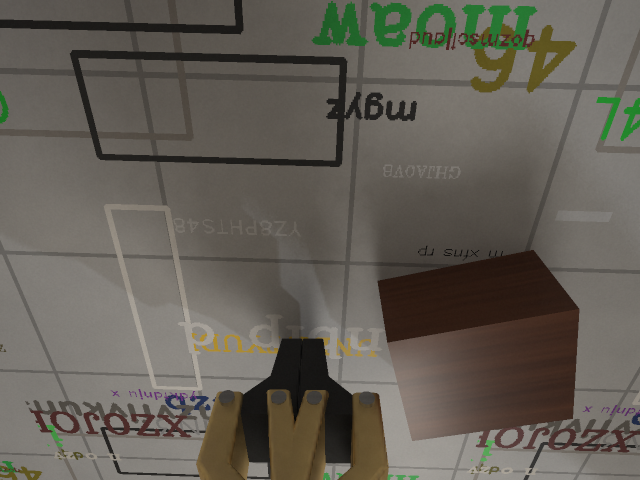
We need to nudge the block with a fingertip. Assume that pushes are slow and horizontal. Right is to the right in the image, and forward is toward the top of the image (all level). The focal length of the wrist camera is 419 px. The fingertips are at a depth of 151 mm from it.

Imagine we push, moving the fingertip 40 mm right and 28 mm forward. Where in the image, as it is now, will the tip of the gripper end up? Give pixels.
(424, 304)

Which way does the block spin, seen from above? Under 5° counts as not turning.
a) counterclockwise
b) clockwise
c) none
b

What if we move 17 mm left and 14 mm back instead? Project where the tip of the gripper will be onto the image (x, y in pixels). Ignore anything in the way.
(258, 387)
